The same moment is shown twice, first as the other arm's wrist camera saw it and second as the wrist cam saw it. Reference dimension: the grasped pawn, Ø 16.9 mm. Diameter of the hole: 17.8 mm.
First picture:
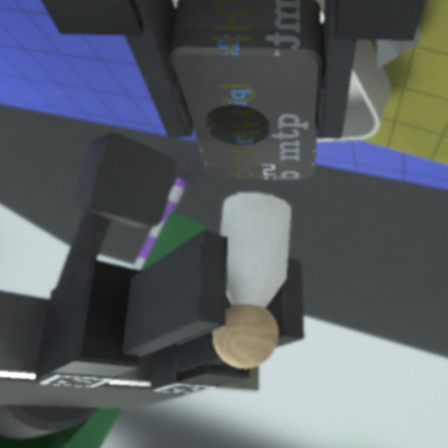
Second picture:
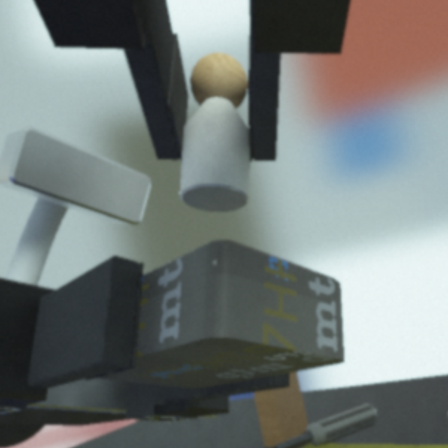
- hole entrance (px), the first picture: (237, 126)
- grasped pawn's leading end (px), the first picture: (257, 205)
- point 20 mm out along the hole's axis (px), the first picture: (234, 190)
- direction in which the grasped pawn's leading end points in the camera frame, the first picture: [0.05, -0.95, 0.30]
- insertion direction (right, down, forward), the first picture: [-0.01, -0.93, 0.37]
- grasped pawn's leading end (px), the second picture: (214, 200)
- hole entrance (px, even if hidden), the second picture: (188, 288)
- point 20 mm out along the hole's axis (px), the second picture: (193, 207)
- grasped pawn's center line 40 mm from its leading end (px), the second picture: (219, 60)
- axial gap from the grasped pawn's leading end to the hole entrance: 0.0245 m
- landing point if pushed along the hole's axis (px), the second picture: (211, 294)
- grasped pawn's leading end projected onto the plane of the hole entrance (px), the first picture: (260, 126)

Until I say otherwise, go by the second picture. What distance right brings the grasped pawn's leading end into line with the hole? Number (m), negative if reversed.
-0.0051

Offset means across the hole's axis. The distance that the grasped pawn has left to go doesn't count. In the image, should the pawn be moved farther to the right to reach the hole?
No

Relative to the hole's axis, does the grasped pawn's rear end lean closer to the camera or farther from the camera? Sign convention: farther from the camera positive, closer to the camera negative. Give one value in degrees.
-5.3

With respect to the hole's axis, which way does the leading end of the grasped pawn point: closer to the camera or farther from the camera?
farther

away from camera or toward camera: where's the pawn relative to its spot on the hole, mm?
away from camera, 3.6 mm
